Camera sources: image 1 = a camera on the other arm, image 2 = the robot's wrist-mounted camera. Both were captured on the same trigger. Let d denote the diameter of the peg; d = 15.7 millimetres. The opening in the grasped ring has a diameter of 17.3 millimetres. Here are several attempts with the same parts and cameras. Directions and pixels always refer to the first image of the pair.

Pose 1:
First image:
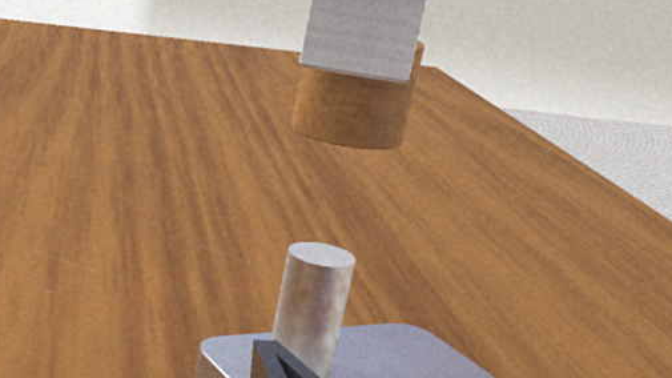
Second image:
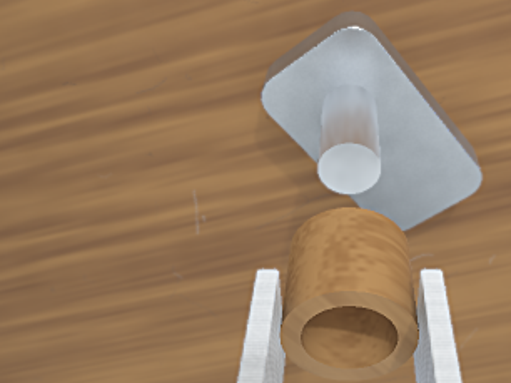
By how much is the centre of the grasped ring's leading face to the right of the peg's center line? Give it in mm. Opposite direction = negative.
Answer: 0.0
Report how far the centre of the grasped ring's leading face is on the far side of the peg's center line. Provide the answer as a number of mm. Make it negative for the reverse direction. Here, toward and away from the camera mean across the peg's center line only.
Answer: 0.0
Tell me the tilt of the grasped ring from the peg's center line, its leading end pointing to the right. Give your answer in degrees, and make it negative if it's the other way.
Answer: 0
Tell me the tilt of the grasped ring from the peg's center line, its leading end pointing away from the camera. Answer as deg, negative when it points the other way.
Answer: 0
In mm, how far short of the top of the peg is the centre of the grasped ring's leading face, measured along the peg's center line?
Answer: 28.9 mm

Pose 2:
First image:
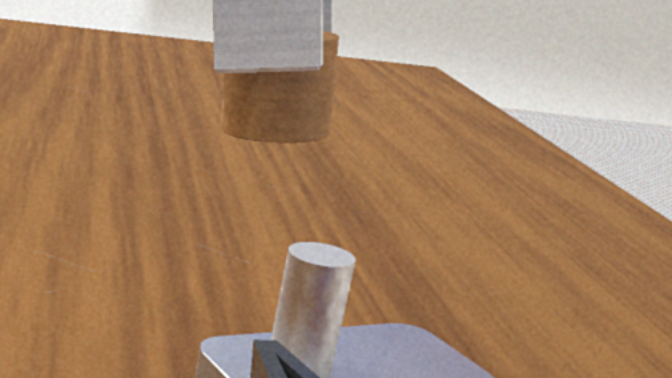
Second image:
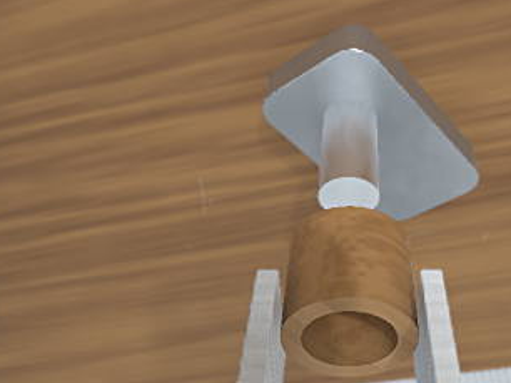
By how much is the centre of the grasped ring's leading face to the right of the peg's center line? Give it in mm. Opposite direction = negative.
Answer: -15.7
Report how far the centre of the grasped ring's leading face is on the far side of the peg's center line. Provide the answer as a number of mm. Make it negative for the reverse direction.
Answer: 1.4
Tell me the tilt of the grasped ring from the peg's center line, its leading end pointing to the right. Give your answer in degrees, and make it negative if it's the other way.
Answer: 6
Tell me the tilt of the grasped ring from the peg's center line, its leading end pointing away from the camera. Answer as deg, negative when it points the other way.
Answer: -1
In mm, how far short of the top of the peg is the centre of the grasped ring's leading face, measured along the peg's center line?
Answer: 26.7 mm

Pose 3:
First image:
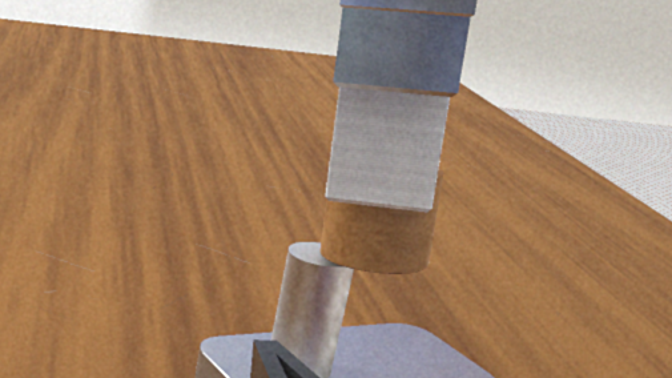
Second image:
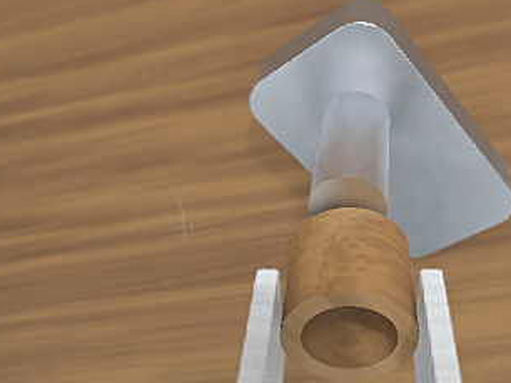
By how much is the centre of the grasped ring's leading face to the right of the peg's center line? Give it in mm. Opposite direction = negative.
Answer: 11.7
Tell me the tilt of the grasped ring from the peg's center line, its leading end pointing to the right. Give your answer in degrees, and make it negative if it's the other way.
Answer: 4
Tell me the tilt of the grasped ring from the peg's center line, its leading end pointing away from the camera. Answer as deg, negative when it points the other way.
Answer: -4
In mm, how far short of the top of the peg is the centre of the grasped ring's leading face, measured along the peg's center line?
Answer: 1.3 mm

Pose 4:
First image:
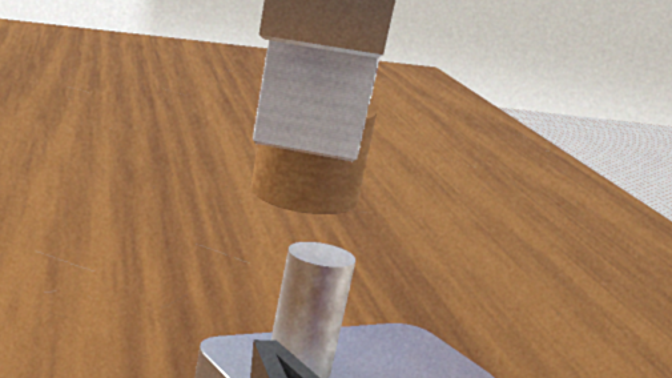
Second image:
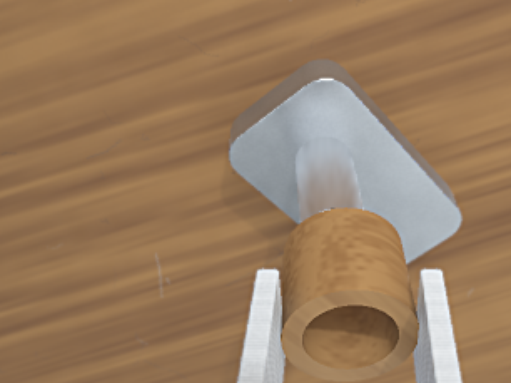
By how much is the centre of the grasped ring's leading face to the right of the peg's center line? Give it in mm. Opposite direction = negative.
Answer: -6.7
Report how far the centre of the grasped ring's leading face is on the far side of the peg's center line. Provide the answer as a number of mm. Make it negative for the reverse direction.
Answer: 0.7
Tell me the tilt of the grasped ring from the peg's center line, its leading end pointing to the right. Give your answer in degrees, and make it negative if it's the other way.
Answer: 0
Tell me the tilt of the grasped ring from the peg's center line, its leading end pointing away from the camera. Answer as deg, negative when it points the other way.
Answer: 3
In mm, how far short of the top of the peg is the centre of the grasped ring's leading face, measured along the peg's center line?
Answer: 13.2 mm

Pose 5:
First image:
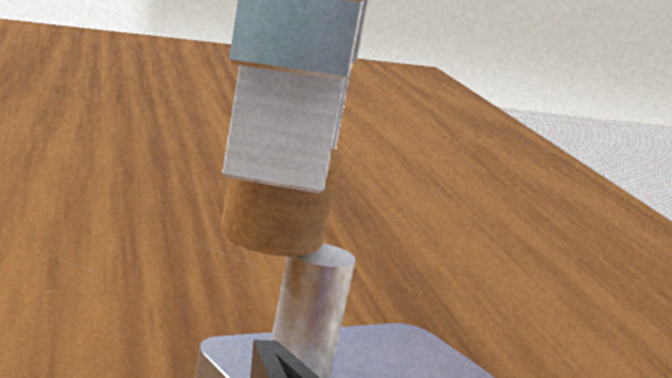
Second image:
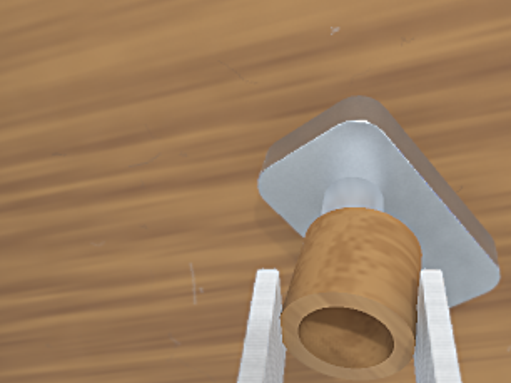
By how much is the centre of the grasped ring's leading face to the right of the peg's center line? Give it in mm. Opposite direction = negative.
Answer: -12.4
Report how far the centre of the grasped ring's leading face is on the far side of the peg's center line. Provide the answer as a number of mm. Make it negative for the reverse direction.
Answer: 4.5
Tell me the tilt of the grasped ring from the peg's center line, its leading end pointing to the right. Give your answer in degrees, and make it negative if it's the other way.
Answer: -1
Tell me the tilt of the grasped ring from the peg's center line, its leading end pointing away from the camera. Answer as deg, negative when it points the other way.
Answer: 5
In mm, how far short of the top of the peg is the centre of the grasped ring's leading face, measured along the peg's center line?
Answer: 1.1 mm
